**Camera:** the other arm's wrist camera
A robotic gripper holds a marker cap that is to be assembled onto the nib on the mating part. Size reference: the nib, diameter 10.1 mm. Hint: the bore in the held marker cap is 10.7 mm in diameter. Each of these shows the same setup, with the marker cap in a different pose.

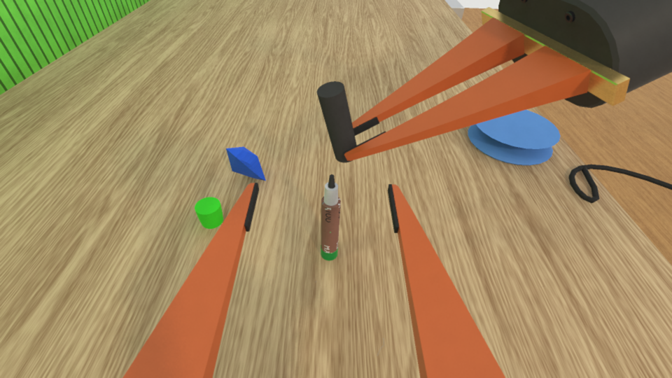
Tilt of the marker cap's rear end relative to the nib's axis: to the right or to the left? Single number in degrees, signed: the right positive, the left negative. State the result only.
-14
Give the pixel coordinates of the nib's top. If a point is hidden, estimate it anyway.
(331, 175)
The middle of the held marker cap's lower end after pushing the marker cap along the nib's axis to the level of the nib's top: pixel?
(344, 181)
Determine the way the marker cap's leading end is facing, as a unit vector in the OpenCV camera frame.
[0.21, 0.65, 0.73]

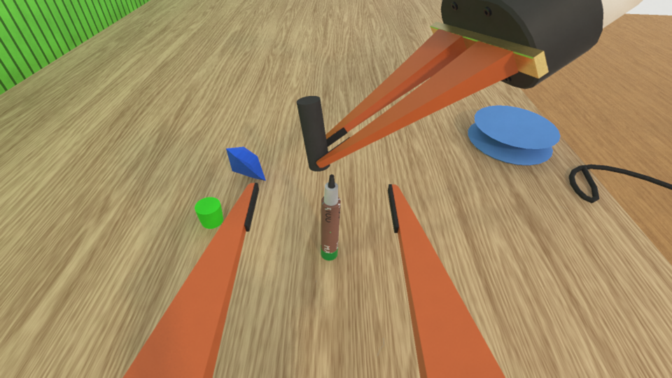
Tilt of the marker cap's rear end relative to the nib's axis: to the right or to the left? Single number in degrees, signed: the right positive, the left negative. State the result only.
-9
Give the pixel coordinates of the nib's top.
(331, 175)
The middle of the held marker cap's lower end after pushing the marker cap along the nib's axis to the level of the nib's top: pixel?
(319, 169)
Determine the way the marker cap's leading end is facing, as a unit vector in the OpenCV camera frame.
[0.12, 0.81, 0.57]

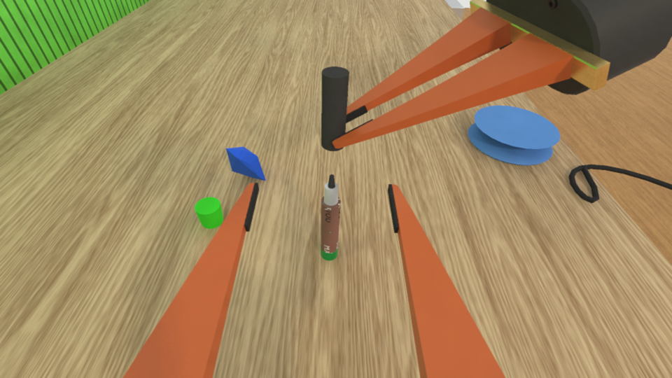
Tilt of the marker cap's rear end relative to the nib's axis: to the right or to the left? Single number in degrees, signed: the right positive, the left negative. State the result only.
0
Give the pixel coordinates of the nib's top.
(331, 175)
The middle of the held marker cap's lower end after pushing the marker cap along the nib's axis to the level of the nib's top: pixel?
(331, 175)
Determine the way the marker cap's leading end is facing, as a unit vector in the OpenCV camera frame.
[-0.03, 0.73, 0.68]

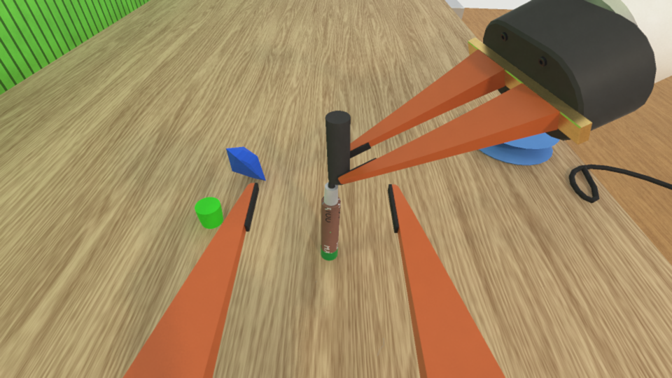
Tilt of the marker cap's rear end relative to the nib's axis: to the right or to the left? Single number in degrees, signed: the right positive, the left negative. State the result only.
-3
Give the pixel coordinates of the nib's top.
(331, 175)
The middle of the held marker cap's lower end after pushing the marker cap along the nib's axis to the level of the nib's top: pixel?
(338, 178)
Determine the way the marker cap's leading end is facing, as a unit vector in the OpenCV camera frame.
[0.03, 0.73, 0.68]

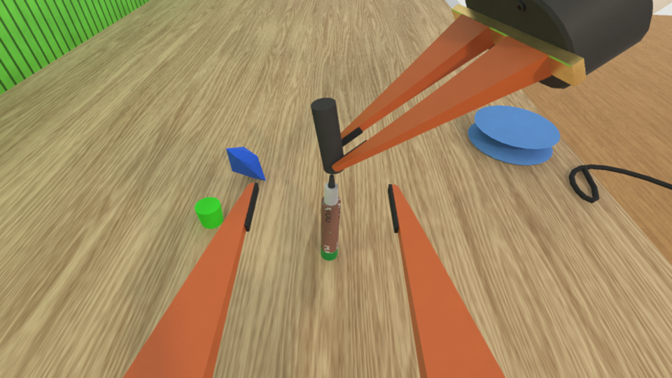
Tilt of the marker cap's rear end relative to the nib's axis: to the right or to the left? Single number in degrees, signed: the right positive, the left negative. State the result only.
-10
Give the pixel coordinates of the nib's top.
(331, 175)
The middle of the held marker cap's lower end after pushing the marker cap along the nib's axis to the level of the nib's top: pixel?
(334, 175)
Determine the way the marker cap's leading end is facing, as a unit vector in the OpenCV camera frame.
[0.14, 0.73, 0.66]

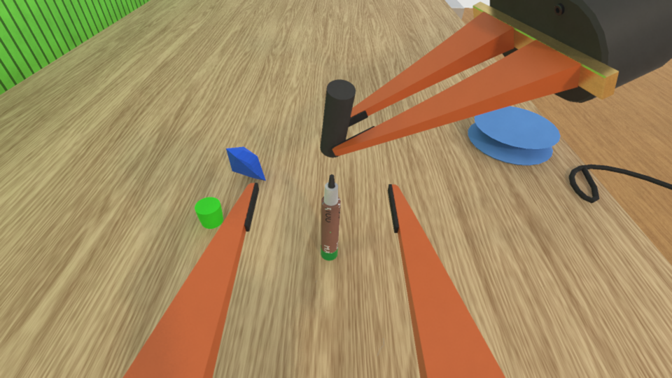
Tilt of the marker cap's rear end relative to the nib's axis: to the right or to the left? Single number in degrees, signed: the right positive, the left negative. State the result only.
+5
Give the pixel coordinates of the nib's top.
(331, 175)
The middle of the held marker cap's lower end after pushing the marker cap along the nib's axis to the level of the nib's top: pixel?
(330, 180)
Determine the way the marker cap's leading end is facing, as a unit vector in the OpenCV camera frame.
[-0.10, 0.52, 0.84]

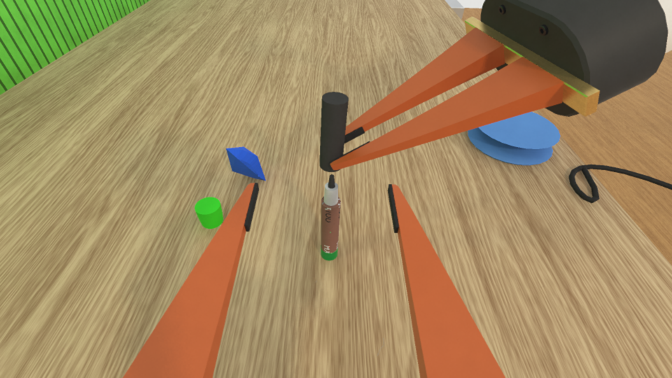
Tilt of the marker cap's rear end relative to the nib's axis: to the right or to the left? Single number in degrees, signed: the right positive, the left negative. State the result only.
+2
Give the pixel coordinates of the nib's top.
(331, 175)
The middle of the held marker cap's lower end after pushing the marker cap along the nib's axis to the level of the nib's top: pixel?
(330, 181)
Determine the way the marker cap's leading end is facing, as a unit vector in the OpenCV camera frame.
[-0.06, 0.73, 0.68]

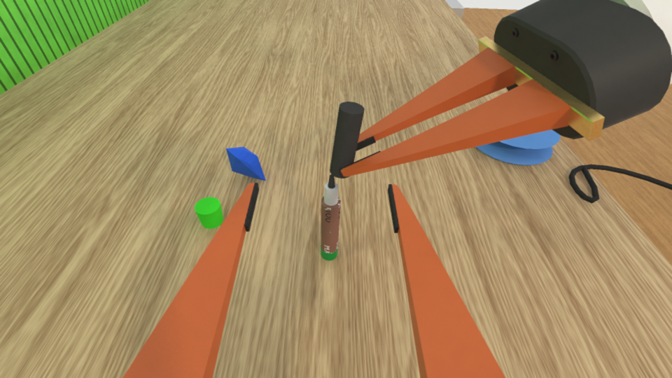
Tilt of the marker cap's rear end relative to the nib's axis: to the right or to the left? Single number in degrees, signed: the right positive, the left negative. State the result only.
+5
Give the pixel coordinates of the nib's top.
(331, 175)
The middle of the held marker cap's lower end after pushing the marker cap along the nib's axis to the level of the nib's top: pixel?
(340, 178)
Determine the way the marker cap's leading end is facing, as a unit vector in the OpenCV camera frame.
[-0.12, 0.74, 0.66]
